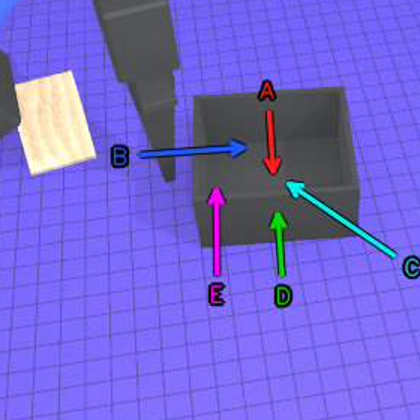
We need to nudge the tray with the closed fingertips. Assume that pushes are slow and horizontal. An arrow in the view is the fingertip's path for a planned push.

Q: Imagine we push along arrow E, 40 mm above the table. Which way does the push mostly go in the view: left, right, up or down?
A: up

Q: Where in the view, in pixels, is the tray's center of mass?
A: (274, 170)

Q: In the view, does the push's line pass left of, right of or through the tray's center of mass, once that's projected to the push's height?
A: Left of it

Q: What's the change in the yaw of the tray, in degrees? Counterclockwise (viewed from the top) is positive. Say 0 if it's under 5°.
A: -14
